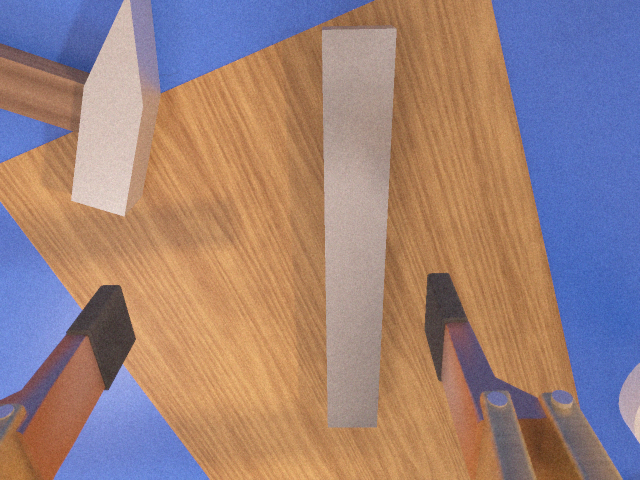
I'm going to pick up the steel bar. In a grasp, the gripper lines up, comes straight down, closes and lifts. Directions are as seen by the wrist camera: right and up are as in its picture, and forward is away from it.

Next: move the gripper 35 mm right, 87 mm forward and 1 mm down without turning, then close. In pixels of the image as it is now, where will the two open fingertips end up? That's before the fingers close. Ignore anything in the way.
(255, 290) and (456, 283)

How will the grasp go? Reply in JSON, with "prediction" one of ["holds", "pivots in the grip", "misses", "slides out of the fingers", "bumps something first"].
{"prediction": "holds"}
